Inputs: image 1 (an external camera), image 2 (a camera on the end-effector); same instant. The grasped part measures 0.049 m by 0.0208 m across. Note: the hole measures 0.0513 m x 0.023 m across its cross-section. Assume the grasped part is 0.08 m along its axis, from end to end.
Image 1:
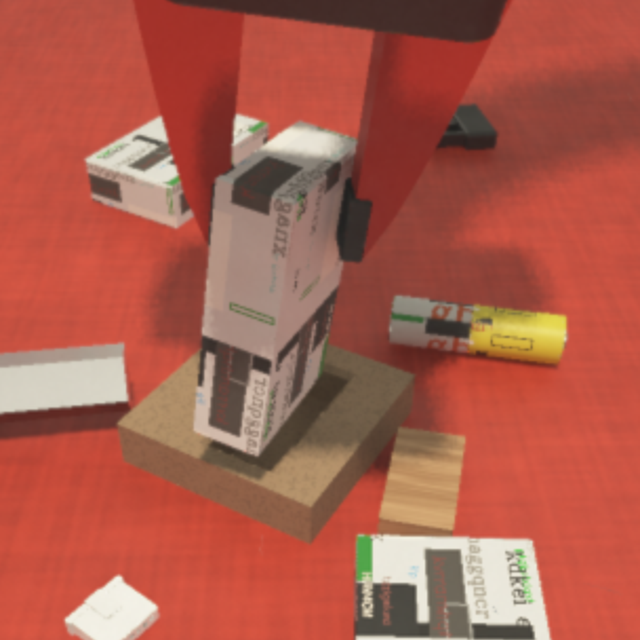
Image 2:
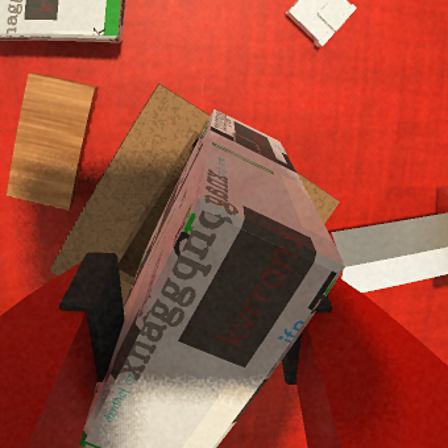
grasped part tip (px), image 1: [261, 402]
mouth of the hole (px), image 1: [282, 406]
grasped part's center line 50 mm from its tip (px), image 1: [281, 259]
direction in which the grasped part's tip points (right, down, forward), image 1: [-0.17, 0.78, 0.61]
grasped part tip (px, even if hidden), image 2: [208, 198]
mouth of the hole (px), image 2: [184, 224]
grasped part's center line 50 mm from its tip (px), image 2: [200, 279]
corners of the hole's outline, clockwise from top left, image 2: [197, 139], [257, 177], [173, 301], [115, 270]
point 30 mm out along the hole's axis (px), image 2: [191, 260]
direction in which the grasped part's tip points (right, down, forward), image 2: [0.02, -0.34, 0.94]
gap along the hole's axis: 12.2 mm
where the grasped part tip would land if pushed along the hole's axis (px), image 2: [204, 188]
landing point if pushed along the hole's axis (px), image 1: [262, 432]
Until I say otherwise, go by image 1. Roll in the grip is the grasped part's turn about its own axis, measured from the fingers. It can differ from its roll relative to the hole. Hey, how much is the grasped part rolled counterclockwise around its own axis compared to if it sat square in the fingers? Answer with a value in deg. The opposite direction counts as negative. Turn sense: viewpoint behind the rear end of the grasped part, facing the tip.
-26.4
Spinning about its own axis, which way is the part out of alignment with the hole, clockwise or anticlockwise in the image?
It's out anticlockwise.
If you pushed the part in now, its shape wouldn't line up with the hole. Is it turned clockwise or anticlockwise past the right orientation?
It's turned anticlockwise past it.
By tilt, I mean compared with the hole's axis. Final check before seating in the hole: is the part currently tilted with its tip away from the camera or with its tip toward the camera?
It is tilted with its tip 3.0° toward the camera.
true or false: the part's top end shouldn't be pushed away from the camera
true
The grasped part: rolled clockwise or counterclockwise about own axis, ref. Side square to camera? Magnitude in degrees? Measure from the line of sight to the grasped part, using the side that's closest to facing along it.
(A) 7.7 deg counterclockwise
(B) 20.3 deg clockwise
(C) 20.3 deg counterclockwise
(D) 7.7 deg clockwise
B
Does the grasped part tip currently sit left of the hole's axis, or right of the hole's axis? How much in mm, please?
left, 6.7 mm
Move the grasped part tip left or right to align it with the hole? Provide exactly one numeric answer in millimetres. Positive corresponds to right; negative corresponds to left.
6.7
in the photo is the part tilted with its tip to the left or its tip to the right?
left
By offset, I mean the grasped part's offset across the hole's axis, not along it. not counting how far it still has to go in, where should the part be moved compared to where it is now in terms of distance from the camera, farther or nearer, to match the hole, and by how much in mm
farther, 12.0 mm
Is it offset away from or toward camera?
Toward
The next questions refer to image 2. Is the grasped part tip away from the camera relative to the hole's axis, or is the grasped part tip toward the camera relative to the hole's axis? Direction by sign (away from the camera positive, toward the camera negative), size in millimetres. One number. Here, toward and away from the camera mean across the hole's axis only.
-9.8
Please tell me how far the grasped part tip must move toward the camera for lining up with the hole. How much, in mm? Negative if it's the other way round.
-9.8
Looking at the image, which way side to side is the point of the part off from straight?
Right
